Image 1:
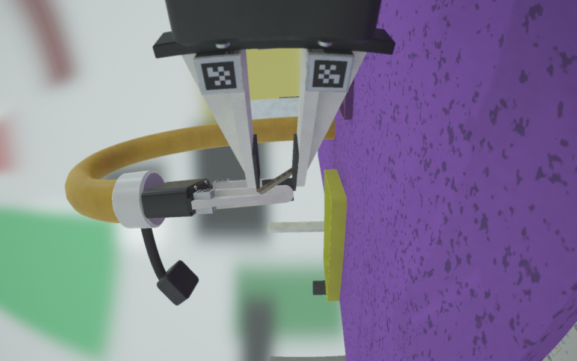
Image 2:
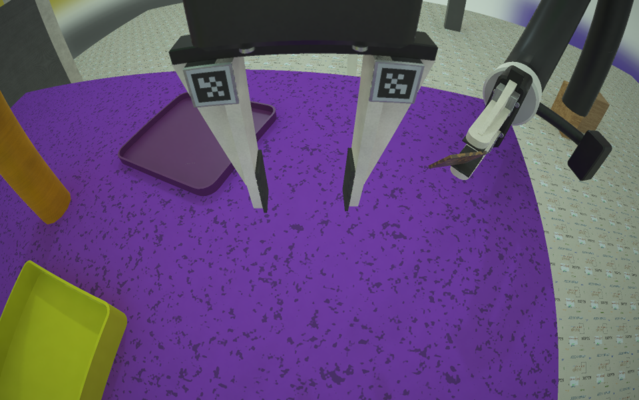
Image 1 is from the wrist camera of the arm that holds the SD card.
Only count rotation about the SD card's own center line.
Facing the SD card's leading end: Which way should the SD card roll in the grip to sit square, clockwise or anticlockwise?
anticlockwise

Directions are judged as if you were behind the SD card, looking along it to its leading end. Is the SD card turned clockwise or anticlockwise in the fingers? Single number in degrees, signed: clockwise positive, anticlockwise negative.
-31

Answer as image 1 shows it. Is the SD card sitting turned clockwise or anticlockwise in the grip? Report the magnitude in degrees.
31° anticlockwise
